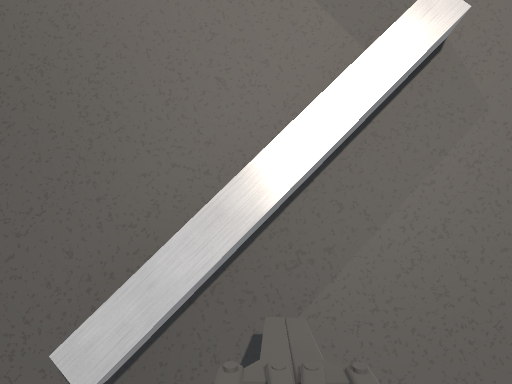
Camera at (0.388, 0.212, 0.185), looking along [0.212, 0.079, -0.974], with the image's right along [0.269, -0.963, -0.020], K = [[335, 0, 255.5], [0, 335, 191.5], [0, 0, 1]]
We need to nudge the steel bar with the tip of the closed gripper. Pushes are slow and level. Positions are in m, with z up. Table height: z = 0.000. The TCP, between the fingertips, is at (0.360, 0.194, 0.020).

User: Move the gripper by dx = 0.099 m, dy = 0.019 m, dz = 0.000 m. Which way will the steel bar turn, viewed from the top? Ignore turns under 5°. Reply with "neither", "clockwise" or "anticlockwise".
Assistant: neither

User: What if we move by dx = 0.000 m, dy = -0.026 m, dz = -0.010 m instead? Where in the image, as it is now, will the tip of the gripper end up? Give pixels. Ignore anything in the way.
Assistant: (335, 352)
